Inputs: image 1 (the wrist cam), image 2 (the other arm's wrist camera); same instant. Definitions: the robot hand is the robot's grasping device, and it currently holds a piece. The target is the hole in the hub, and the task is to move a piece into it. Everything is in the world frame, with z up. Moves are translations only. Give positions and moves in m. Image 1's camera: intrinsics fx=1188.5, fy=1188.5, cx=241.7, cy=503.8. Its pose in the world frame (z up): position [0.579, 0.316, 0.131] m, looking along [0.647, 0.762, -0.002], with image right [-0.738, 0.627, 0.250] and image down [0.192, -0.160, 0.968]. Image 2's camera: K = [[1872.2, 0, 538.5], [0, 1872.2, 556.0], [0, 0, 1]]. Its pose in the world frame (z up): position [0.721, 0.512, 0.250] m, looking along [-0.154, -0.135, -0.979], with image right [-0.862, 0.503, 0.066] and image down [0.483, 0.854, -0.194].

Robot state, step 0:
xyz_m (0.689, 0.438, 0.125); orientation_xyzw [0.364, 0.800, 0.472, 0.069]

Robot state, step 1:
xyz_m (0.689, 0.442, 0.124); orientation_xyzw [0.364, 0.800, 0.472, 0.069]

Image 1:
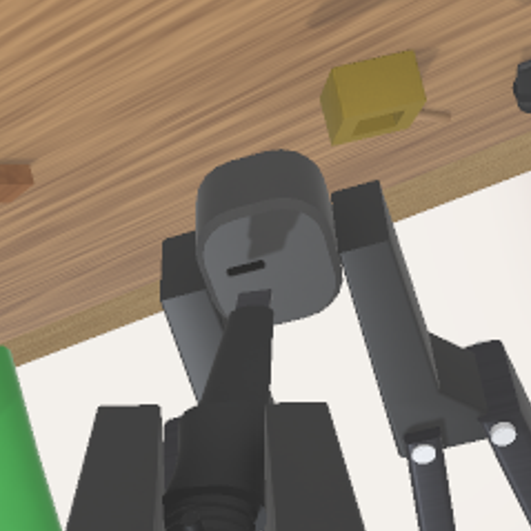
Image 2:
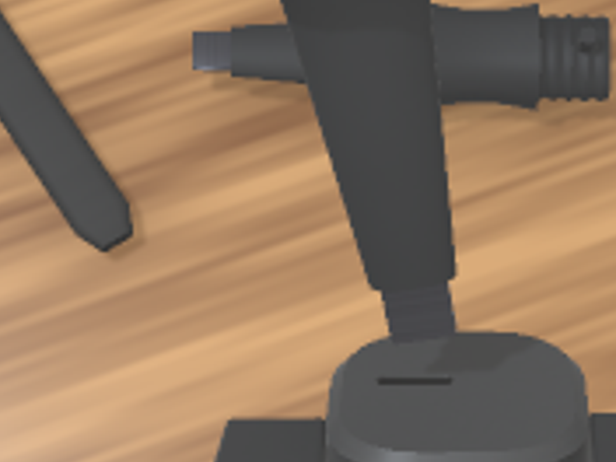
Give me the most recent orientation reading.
[0.364, 0.800, 0.472, 0.069]
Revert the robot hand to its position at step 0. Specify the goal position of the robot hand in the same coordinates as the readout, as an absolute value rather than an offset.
(0.689, 0.438, 0.125)
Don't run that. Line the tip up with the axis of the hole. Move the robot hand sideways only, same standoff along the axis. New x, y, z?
(0.689, 0.440, 0.123)
